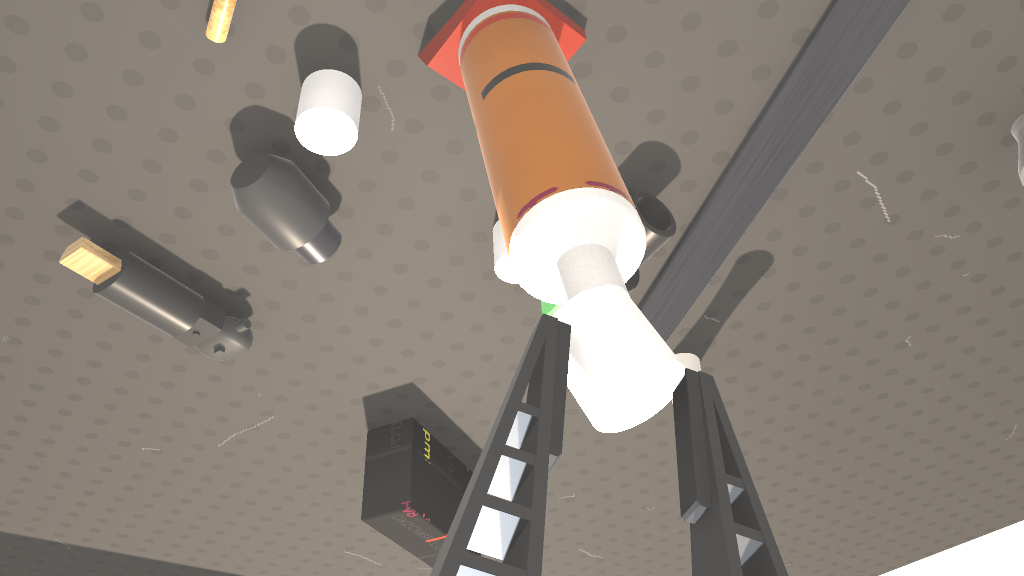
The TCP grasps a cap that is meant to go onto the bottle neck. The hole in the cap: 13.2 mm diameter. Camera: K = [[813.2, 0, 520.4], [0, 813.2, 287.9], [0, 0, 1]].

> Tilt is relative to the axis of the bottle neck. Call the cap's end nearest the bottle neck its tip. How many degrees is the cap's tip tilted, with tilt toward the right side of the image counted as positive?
-14°
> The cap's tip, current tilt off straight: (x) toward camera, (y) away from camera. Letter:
x
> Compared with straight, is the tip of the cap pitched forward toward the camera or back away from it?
The tip is pitched forward toward the camera.
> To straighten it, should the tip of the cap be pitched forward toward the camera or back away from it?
The tip should be pitched back away from the camera.
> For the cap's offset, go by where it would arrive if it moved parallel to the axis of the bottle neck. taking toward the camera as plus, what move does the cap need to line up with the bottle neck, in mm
-4.0 mm
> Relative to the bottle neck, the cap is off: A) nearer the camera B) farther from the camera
A
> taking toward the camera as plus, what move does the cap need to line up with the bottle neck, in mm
-4.0 mm
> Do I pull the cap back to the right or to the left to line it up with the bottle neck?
right
